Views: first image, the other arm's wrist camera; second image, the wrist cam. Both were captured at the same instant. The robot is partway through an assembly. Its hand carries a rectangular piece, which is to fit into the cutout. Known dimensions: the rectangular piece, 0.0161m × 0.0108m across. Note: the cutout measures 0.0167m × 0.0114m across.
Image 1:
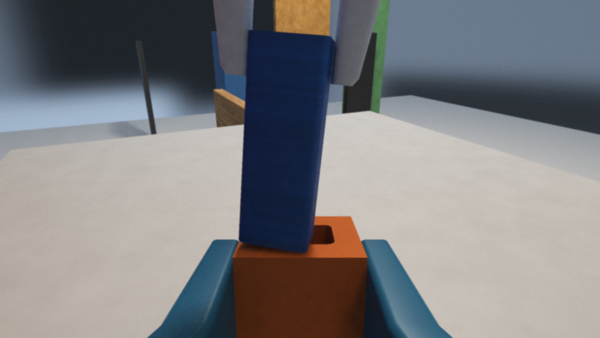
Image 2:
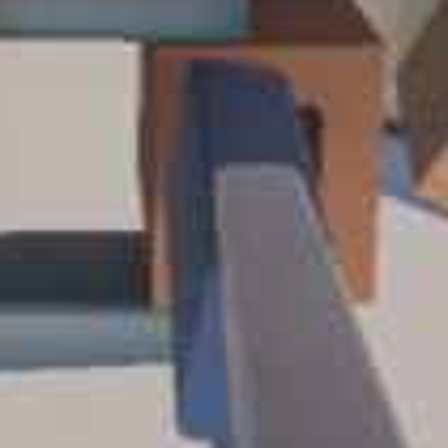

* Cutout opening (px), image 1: (299, 233)
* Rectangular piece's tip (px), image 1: (277, 236)
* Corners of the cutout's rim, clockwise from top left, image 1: (269, 224), (330, 224), (335, 244), (264, 244)
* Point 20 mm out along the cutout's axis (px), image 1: (299, 156)
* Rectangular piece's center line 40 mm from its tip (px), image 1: (291, 60)
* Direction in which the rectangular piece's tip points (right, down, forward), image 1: [-0.09, 0.96, 0.27]
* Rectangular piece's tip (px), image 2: (226, 136)
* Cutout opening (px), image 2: (267, 180)
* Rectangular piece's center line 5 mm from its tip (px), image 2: (229, 156)
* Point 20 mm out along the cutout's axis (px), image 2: (293, 252)
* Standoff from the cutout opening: 1.4 mm
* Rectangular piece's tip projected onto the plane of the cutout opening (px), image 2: (224, 132)
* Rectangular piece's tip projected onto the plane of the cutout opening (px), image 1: (277, 242)
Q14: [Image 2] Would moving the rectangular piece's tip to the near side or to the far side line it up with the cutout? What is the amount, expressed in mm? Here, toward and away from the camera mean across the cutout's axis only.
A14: Far side, 6.6 mm
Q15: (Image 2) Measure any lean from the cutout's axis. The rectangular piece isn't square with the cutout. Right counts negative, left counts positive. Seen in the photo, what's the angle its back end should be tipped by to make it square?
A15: -4°
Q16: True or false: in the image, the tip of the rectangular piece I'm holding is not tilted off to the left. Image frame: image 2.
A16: True
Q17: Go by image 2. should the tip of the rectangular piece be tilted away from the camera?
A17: yes
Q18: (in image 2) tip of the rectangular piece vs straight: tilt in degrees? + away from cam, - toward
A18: -4°
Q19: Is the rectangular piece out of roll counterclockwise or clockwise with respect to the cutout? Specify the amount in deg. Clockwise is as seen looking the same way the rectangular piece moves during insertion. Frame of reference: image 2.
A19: Clockwise, 11 degrees
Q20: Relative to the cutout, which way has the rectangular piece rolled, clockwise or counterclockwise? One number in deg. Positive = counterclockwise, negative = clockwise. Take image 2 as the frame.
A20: -11
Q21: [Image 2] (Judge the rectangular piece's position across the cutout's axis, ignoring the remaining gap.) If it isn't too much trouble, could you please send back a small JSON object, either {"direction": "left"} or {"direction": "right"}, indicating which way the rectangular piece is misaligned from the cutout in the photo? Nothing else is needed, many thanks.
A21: {"direction": "left"}
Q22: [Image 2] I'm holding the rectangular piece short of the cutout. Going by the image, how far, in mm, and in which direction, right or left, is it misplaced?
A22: 2.7 mm, left
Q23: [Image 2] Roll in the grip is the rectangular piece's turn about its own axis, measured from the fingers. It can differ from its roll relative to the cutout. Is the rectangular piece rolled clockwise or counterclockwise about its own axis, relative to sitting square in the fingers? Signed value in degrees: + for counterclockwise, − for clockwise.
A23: -11
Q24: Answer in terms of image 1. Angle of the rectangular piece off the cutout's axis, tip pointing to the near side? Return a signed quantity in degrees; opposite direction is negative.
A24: -2
